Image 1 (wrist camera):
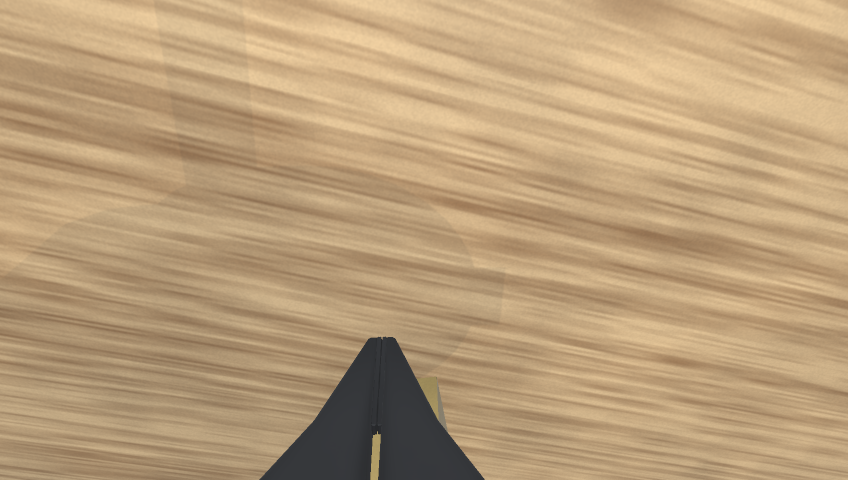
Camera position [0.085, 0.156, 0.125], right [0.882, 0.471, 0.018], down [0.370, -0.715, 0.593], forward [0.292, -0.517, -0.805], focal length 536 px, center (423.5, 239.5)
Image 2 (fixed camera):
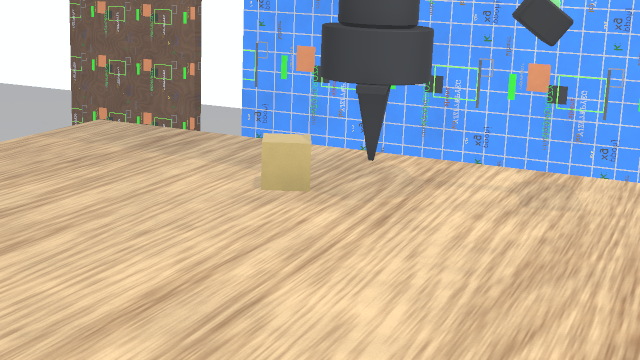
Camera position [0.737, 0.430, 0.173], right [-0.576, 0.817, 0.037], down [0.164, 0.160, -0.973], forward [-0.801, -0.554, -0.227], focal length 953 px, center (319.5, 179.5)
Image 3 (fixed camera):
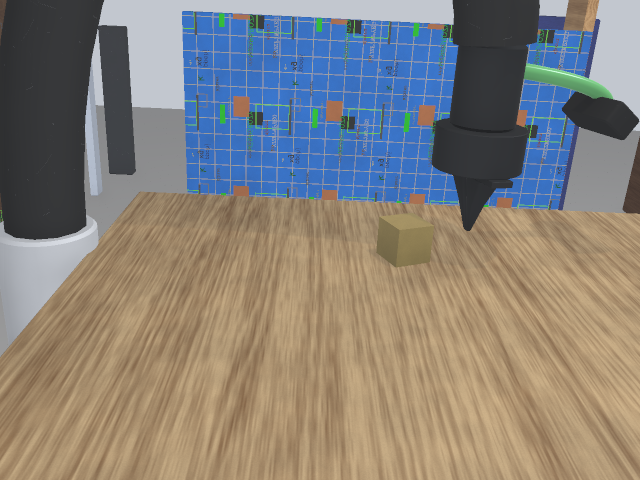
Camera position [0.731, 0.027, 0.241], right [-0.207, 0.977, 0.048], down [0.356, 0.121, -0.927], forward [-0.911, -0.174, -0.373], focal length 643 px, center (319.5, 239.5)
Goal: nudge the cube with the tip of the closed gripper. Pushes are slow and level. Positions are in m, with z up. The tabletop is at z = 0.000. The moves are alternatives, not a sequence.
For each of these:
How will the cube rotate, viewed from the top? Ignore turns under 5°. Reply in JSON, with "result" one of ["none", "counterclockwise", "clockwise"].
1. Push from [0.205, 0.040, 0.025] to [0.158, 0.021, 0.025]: {"result": "counterclockwise"}
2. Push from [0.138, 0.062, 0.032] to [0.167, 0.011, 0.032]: {"result": "clockwise"}
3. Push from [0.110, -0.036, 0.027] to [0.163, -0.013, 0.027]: {"result": "counterclockwise"}
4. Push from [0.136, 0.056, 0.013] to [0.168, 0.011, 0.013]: {"result": "clockwise"}
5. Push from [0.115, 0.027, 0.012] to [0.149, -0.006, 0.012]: {"result": "counterclockwise"}
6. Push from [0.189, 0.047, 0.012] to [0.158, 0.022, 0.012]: {"result": "counterclockwise"}
